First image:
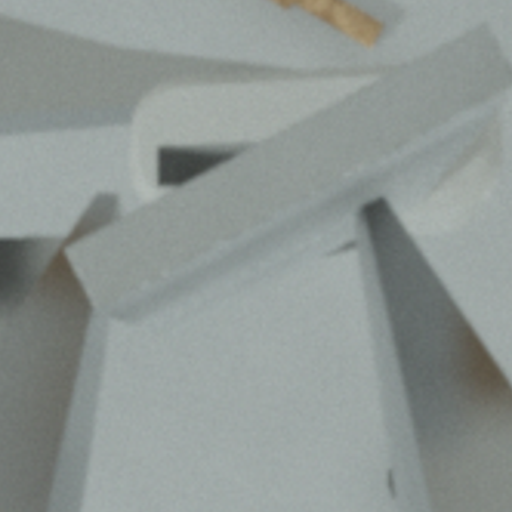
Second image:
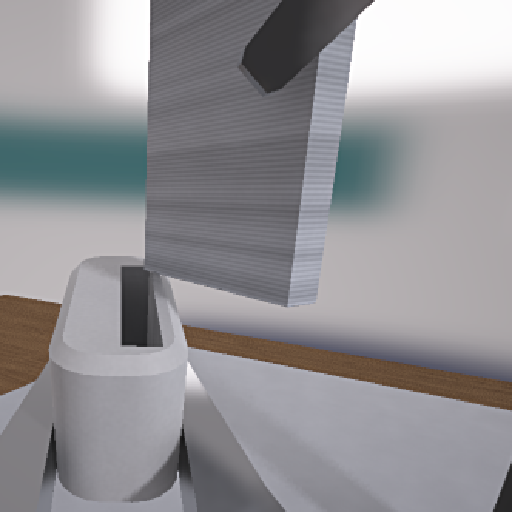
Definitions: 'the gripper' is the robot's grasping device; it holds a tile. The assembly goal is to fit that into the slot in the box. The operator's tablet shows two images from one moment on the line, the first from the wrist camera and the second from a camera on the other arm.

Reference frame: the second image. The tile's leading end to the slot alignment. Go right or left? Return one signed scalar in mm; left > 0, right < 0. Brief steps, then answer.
Leading end at [215, 284], slot at [138, 298]
Gap along the axis ≈ 2.7 mm
Pushed straight in, it lands at [213, 300]
Its miss has a component of 75.2 px right
Scale that way ≈ 6.2 px/mm
Offset = 75.2 / 6.2 = 12.1 mm
Answer: 12.1

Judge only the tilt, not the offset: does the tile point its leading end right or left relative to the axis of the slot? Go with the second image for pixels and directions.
Right

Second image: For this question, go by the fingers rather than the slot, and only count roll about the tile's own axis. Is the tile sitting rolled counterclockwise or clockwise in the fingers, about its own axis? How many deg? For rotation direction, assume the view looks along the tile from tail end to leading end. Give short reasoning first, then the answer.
Across its leading end, its midline runs from [202, 285] to [227, 282]
Square in the fingers, that would run from [198, 284] to [231, 284]
So it's rolled about 28° counterclockwise
Answer: Counterclockwise, 28°

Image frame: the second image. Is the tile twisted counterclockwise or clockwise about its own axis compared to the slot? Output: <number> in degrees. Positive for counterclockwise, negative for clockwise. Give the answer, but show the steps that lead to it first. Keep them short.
Across its leading end, its midline runs from [202, 285] to [227, 282]
Matched to the slot, that would run from [198, 284] to [231, 284]
So it's rolled about 29° counterclockwise
Answer: 29

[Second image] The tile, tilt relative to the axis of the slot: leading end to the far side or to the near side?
Near side

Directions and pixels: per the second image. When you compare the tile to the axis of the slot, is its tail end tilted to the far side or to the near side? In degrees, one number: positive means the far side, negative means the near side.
9

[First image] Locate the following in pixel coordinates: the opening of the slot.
[290, 161]

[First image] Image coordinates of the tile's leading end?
[284, 253]

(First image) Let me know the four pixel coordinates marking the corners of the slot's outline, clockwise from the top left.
[157, 146], [429, 134], [430, 177], [156, 187]

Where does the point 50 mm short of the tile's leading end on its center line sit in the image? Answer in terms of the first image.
[294, 164]

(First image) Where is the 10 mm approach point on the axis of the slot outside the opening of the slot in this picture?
[278, 143]

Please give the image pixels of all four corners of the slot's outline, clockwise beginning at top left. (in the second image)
[121, 266], [149, 266], [163, 346], [121, 346]

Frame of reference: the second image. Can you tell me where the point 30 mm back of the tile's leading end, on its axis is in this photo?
[230, 65]

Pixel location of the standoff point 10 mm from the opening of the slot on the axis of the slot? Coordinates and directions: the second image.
[140, 236]

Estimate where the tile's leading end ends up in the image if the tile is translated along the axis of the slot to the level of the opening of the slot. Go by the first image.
[287, 255]

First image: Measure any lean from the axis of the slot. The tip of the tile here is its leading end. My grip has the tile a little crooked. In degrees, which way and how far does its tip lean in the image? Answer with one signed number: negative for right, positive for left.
9°

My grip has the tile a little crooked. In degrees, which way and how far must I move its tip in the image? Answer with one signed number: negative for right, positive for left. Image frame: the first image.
-9°
